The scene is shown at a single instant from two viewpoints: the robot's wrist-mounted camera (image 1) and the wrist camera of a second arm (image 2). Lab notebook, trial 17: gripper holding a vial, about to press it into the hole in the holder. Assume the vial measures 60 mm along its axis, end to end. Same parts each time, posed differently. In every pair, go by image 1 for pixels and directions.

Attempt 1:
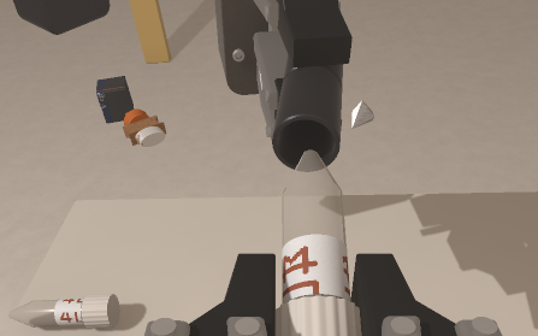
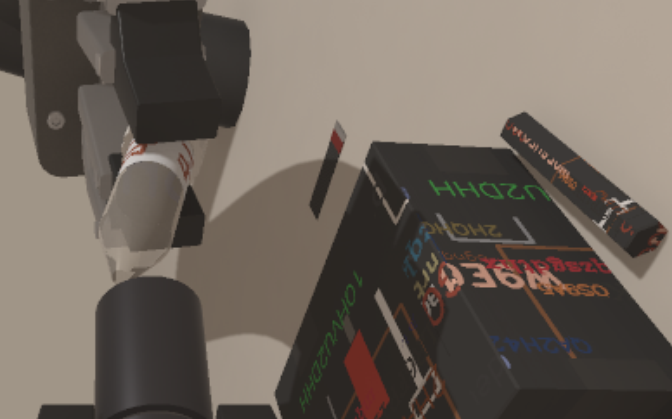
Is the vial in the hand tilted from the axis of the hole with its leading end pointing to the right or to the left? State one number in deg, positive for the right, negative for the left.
-6.3

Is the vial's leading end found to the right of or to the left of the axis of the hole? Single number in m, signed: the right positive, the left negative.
0.0015

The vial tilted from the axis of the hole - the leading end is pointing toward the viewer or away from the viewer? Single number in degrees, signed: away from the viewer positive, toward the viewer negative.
-12.6

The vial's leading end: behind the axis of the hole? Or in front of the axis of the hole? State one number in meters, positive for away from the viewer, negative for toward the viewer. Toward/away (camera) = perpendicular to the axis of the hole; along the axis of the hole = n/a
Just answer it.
-0.0048
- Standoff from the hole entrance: 0.0107 m

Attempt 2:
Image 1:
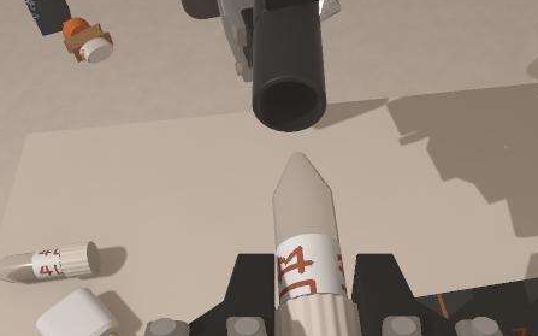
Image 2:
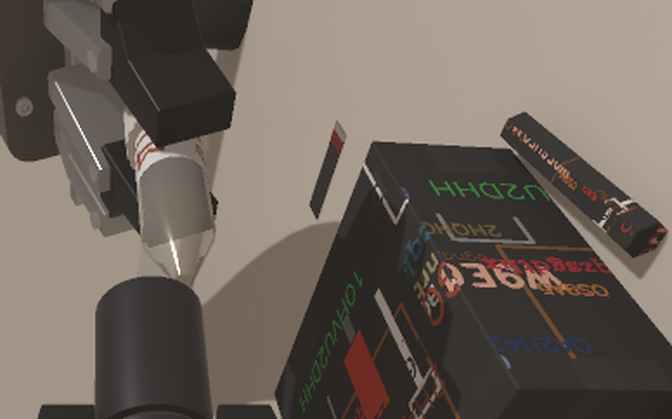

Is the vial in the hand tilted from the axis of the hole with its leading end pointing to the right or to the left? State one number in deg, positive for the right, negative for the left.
-3.0

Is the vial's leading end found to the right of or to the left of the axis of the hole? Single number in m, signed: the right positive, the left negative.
0.0017

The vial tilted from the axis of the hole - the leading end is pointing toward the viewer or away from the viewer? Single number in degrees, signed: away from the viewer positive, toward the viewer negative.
0.8

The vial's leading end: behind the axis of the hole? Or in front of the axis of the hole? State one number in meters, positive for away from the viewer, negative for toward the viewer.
0.0074
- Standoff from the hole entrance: 0.0103 m

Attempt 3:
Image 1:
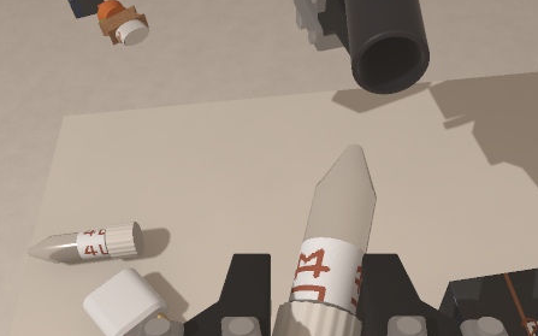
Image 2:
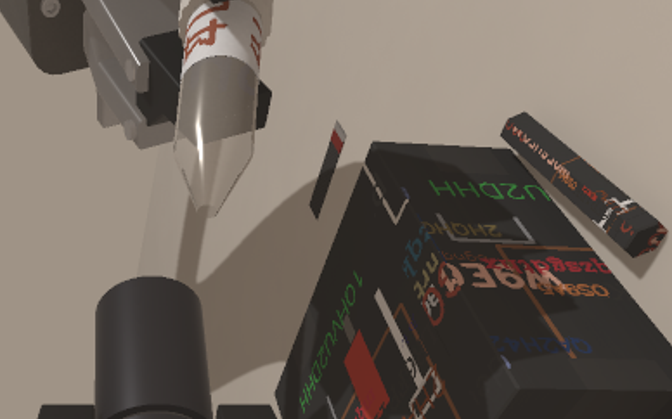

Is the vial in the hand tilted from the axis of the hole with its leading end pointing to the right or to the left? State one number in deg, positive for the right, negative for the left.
14.5

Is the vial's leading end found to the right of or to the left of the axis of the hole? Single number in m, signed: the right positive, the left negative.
-0.0111

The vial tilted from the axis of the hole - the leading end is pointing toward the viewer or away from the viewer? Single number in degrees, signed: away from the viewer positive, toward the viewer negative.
-3.7

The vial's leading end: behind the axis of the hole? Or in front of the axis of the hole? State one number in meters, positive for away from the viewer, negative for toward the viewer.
0.0085
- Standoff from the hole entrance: 0.0172 m

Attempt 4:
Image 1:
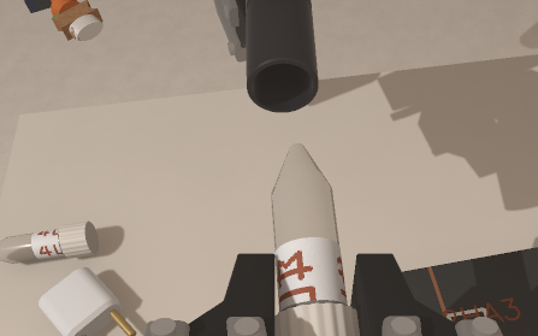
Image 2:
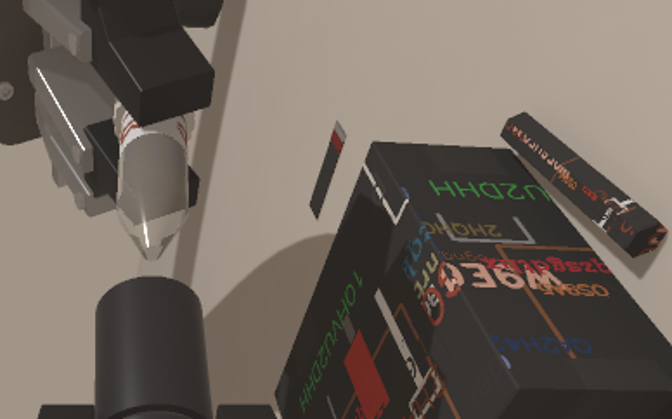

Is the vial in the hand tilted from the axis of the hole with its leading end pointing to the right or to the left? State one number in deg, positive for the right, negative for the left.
-2.0

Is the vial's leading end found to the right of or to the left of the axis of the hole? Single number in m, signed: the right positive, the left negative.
0.0028

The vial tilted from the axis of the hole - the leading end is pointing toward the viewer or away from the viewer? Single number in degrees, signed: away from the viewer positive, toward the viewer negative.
-3.0

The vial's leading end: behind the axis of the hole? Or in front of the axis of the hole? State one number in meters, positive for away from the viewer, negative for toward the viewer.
0.0017
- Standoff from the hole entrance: 0.0188 m
